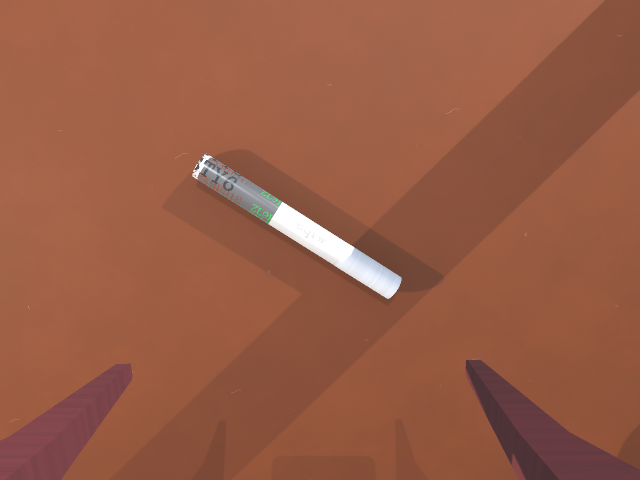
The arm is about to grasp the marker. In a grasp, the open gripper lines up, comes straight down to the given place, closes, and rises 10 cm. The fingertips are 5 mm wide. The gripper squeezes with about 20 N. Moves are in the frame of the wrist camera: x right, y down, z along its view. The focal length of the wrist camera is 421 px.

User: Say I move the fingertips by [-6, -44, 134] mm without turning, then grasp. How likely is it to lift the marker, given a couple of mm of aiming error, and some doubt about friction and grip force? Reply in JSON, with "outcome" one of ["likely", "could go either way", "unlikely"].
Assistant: {"outcome": "could go either way"}

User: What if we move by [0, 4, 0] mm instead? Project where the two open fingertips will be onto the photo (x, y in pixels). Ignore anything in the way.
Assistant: [131, 383] and [465, 380]

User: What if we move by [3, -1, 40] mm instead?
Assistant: [186, 335] and [438, 331]
